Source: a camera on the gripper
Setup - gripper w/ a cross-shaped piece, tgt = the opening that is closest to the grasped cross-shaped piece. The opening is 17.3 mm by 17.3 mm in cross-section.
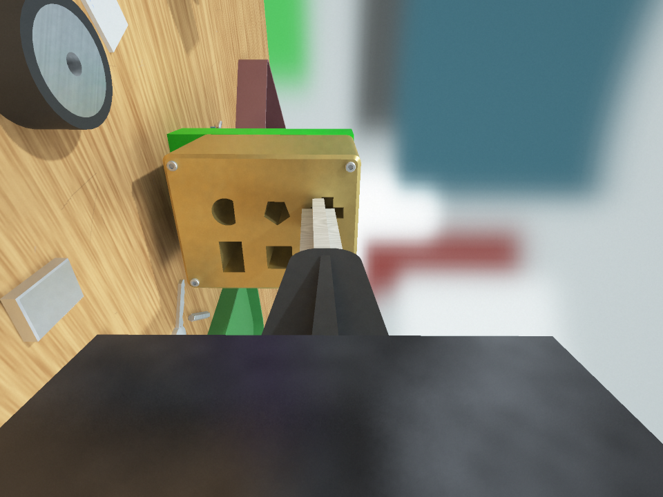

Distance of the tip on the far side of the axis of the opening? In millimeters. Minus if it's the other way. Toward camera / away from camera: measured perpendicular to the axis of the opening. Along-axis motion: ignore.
0.3
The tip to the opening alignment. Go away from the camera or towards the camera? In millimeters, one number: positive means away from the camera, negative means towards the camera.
-0.3
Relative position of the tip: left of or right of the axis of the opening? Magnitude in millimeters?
Left, 4.8 mm
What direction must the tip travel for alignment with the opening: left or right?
Right
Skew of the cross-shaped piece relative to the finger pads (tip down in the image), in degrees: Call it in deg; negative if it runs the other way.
-5
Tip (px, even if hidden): [318, 213]
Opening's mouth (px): [327, 212]
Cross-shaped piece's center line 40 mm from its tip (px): [320, 246]
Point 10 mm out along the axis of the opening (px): [327, 219]
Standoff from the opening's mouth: 0.9 mm
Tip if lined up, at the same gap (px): [327, 213]
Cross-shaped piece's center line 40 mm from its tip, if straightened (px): [315, 247]
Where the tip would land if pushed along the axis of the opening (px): [318, 212]
